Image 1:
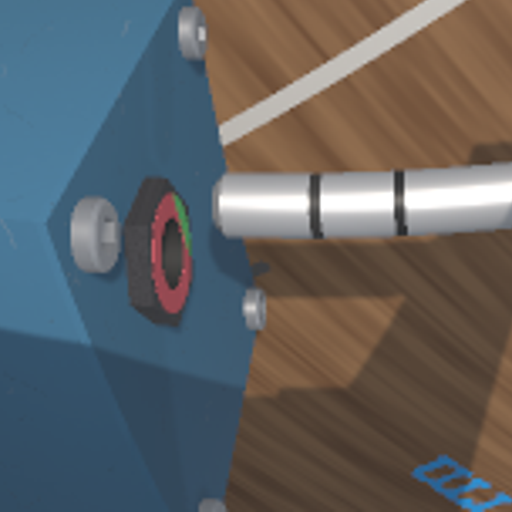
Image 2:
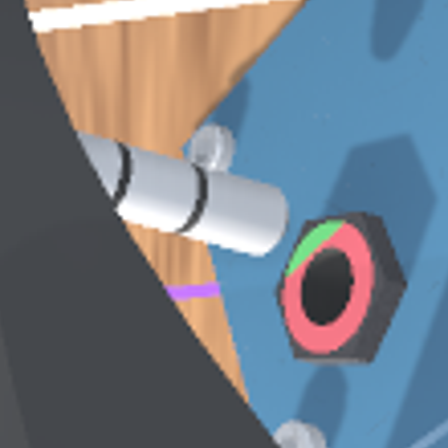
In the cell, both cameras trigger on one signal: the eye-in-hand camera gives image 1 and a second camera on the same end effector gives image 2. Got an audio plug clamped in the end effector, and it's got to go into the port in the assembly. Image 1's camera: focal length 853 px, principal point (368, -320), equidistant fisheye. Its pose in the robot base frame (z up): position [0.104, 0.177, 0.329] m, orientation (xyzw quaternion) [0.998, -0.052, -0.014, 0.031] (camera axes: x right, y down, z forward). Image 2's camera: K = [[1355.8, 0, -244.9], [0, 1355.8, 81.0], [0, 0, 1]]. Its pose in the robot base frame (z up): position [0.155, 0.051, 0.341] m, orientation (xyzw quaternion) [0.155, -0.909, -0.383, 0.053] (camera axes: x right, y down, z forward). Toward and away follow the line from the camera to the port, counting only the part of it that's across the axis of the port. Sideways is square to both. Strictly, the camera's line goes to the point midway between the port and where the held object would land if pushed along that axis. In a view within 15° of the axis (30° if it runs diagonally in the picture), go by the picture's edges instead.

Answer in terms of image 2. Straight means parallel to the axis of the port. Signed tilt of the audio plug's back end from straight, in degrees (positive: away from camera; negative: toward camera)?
-2°
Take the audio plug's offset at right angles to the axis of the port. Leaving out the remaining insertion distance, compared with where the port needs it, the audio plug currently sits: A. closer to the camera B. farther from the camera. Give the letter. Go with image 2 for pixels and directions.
B
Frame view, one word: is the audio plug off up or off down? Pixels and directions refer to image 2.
up
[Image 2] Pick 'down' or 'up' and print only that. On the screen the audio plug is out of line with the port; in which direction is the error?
up
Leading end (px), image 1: (217, 204)
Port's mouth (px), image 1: (172, 253)
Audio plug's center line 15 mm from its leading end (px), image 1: (378, 204)
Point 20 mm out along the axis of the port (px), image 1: (401, 248)
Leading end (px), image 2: (272, 222)
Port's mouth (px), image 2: (326, 286)
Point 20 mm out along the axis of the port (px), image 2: (119, 235)
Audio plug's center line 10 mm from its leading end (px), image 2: (175, 196)
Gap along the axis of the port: 3.0 mm
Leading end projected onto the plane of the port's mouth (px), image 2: (301, 230)
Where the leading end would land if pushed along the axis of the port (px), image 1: (186, 204)
